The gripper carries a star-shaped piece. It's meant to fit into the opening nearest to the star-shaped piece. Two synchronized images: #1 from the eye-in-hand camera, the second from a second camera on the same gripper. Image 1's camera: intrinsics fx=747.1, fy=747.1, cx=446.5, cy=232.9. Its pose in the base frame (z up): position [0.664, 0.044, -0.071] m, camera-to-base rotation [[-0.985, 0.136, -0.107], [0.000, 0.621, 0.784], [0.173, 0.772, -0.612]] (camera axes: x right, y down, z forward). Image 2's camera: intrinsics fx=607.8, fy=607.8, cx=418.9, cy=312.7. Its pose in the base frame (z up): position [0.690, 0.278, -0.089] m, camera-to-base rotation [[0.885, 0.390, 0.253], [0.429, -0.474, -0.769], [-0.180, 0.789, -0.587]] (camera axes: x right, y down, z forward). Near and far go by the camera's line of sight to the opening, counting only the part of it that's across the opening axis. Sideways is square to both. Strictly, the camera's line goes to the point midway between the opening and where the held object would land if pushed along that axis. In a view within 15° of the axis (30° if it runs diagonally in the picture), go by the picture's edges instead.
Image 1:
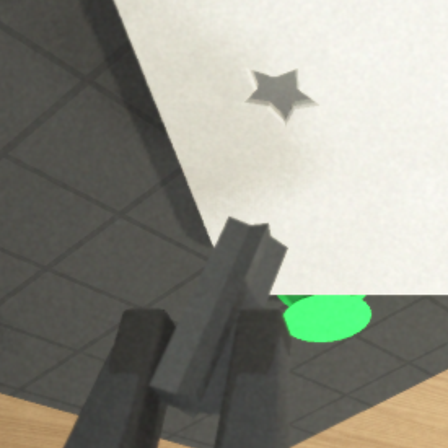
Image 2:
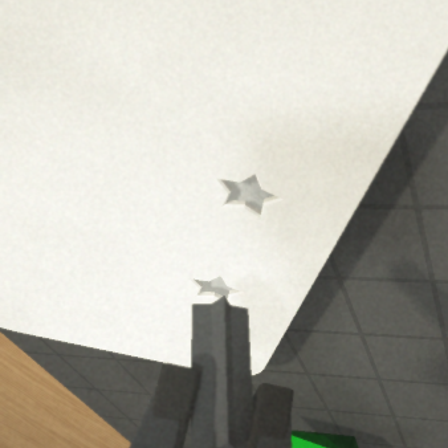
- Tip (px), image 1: x=254, y=236
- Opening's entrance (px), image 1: x=277, y=95
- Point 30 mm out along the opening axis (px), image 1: x=255, y=201
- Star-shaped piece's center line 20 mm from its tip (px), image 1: x=214, y=329
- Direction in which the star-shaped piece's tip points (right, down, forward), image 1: [0.20, -0.80, 0.57]
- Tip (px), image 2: x=218, y=310
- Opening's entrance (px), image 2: x=248, y=196
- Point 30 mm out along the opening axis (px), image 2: x=225, y=290
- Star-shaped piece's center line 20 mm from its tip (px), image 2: x=220, y=391
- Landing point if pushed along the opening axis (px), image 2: x=247, y=190
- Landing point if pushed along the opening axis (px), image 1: x=282, y=102
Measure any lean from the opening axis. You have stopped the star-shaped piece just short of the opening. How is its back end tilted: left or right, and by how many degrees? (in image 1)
Left, 10°
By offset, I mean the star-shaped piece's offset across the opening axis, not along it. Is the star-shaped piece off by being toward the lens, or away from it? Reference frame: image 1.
Away from the lens, 1.7 mm.
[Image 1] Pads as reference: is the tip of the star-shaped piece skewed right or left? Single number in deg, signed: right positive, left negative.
+12
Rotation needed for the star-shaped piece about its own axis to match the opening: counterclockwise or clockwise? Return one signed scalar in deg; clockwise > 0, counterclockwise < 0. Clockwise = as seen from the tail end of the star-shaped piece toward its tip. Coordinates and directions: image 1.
0
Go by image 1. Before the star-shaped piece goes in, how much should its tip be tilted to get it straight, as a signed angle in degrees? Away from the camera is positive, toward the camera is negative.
+6°
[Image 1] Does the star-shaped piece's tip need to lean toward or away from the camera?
It needs to lean away from the camera.
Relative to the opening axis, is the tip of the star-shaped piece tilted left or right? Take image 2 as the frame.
Left
